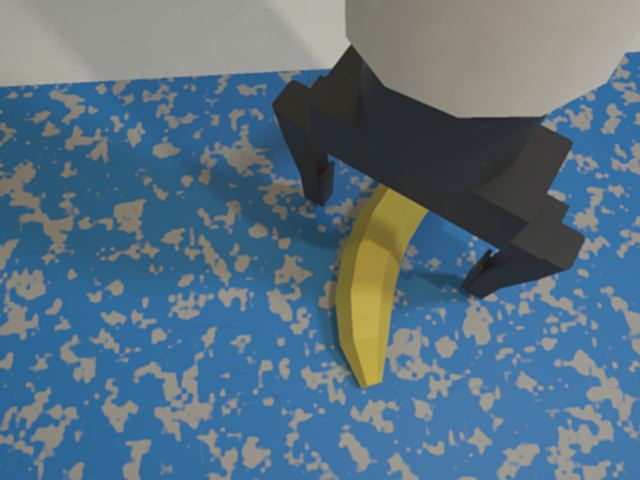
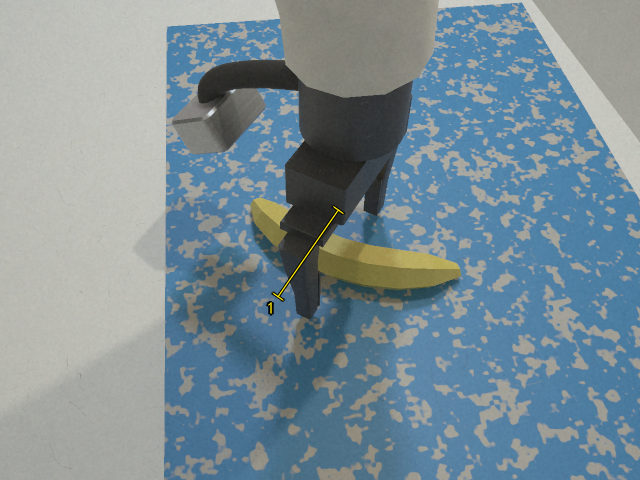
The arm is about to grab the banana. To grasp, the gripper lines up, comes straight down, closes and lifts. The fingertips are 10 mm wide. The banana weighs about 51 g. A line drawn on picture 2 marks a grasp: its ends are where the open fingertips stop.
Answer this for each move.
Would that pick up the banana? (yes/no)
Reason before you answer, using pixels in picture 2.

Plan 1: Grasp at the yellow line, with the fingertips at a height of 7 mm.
Open fingertips: (278, 296) and (338, 210)
Way in: clear.
The fingers overlap it by 17 mm from their tips.
Width at the pads: 27 mm
Once gripped, the pads press on it about 5° from head-on.
Weight: about 51 g
Center of mass: (341, 251), 19 mm horizontally from the middle of where it's gripped
The pads can hold that.
Answer: yes
